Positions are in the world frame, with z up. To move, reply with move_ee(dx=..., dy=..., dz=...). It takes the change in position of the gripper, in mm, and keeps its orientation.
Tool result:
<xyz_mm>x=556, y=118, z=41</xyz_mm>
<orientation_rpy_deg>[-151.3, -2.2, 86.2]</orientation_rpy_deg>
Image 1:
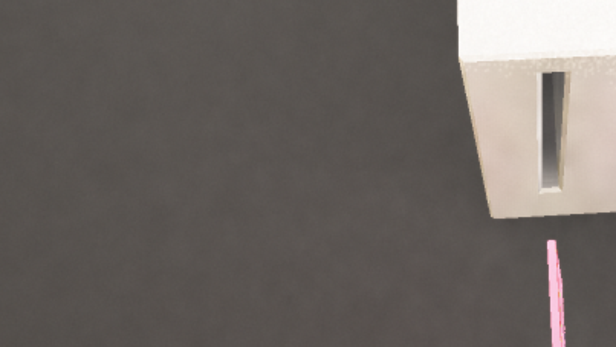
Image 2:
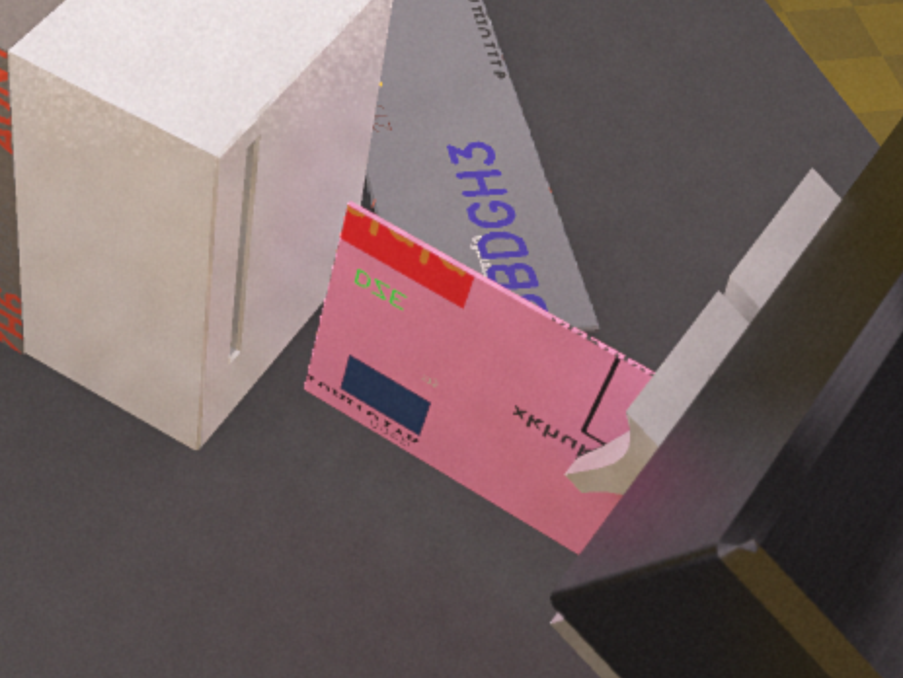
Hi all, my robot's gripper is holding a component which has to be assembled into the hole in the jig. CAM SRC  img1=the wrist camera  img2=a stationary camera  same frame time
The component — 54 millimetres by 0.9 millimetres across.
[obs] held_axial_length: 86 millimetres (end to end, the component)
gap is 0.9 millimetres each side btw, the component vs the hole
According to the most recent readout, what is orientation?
[-151.3, -2.2, 86.2]
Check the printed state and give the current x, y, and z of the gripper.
x=556, y=118, z=41
